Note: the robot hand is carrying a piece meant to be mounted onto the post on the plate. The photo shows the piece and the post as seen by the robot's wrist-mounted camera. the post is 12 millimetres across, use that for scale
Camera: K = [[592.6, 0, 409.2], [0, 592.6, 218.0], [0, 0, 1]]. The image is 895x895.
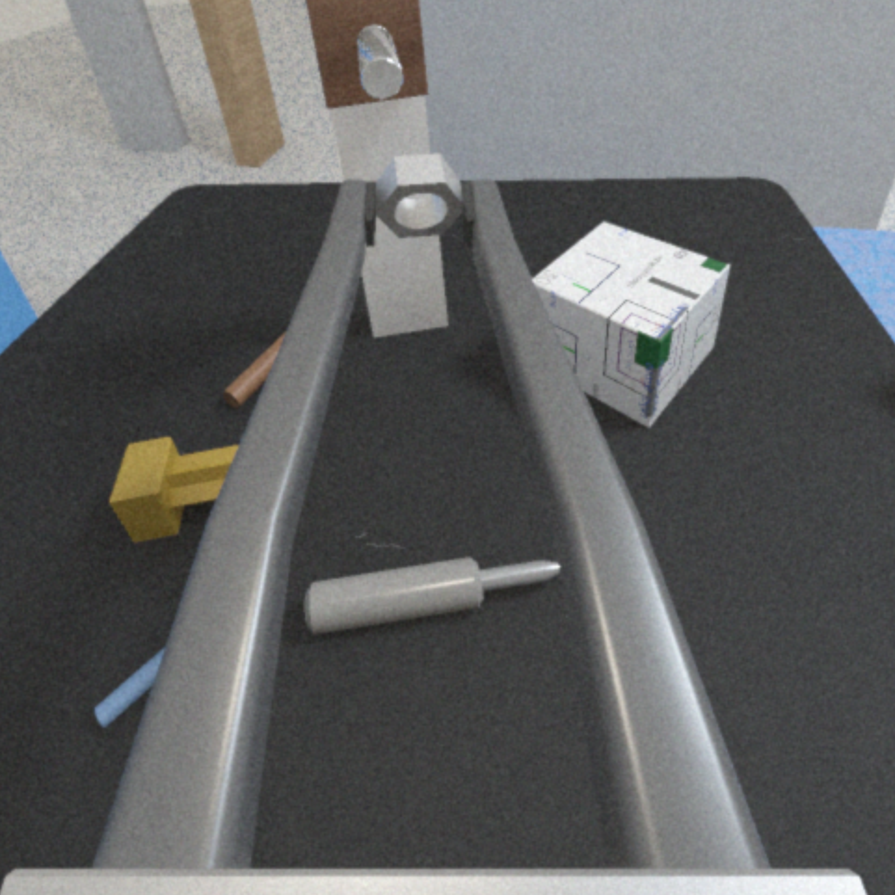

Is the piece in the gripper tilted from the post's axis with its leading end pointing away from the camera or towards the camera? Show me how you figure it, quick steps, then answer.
Leading end at [416, 182]
10 mm back along its center line: [420, 210]
If it were straight, that would be at [421, 200]
The difference has a component of 11.0 px away from the camera
At about 3.57 px/mm, that's 11.0 / 3.57 = 3.1 mm
Its tail end leans asin(3.1 / 10) = 18° that way, so its leading end points towards the camera
So: towards
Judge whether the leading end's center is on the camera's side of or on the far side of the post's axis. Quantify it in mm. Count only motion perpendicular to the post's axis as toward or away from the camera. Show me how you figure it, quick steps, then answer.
Leading end at [416, 182], post at [382, 79]
Gap along the axis ≈ 25.2 mm
Pushed straight on, it lands at [406, 143]
Its miss has a component of 67.9 px away from the camera
Scale that way ≈ 3.36 px/mm
Offset = 67.9 / 3.36 = 20.2 mm
So: 20.2 mm to the far side
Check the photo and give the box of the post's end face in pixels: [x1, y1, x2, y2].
[361, 58, 402, 99]
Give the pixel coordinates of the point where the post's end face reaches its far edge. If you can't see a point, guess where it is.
[386, 98]
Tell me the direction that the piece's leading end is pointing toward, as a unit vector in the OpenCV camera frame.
[-0.10, -0.75, 0.66]
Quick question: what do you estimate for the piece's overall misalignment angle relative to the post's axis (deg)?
18
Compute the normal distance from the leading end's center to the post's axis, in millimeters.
20.4
